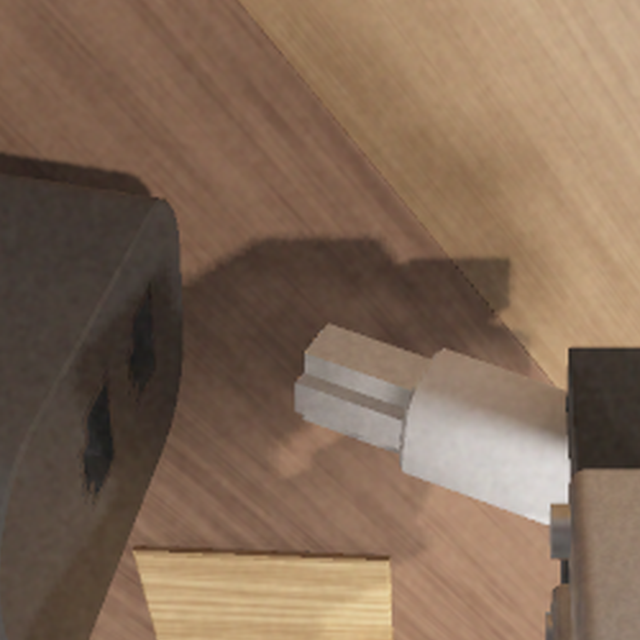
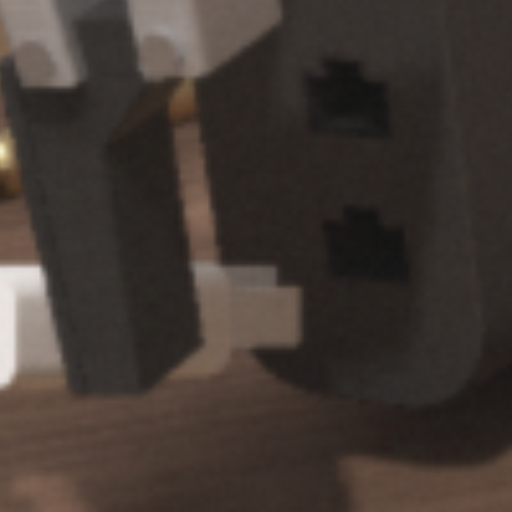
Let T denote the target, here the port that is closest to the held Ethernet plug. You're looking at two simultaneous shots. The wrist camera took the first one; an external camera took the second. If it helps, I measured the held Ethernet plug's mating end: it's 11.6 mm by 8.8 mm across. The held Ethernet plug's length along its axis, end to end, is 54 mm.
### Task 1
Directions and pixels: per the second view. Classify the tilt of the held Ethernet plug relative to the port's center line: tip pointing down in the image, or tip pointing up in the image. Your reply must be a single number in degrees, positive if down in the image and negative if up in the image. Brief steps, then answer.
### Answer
Tip at (260, 313)
30 mm back along its center line: (100, 322)
If it were straight, that would be at (104, 406)
The difference has a component of 74.2 px up in the image
At about 8.98 px/mm, that's 74.2 / 8.98 = 8.3 mm
Its tail end leans asin(8.3 / 30) = 16° that way, so its tip points down in the image
=> 16

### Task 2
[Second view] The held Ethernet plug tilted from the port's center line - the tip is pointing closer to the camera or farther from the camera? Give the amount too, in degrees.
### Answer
farther, 10°
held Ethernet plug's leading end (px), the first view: (313, 371)
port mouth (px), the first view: (143, 346)
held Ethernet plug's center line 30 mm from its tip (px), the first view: (529, 448)
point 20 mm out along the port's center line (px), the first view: (301, 368)
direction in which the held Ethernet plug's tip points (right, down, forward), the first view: [-0.93, -0.33, 0.13]
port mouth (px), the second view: (367, 252)
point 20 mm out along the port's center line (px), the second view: (269, 310)
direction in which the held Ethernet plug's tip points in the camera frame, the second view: [0.58, -0.16, 0.80]
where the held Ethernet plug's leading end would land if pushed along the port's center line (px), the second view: (367, 250)
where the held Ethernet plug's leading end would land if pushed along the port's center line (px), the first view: (143, 347)

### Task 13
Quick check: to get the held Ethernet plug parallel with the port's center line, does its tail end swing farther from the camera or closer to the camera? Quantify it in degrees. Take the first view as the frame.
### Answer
farther, 15°

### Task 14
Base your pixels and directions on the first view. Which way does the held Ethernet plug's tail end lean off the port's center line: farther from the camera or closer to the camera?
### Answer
closer
